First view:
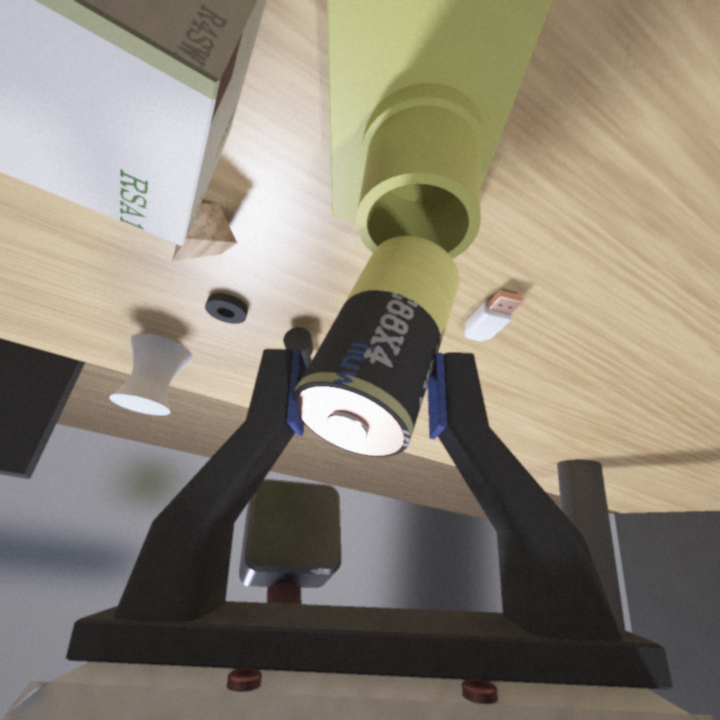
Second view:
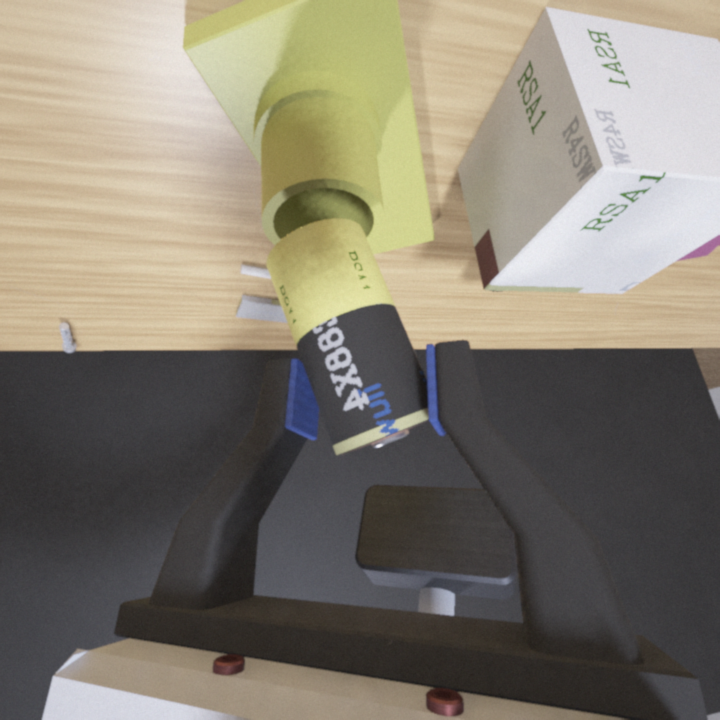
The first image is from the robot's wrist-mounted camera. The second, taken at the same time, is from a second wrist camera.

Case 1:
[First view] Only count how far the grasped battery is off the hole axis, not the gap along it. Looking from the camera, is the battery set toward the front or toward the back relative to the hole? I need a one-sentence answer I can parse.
It is set toward the back.
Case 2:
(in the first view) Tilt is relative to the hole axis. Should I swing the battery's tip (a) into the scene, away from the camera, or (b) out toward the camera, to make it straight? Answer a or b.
b
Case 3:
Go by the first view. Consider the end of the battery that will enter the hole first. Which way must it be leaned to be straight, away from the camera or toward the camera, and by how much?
Toward the camera, 13°
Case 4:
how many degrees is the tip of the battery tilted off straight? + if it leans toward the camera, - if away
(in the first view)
-13°
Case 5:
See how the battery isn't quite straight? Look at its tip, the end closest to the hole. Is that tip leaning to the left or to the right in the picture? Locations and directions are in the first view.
Right
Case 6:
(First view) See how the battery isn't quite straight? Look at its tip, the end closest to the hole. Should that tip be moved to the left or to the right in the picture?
Left
